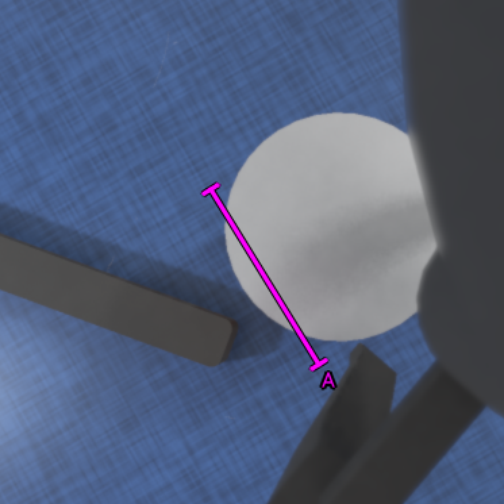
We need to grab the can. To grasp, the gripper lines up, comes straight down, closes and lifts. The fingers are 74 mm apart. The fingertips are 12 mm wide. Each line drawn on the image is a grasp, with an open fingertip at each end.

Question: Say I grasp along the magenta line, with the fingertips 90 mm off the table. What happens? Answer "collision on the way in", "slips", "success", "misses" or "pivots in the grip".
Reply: slips
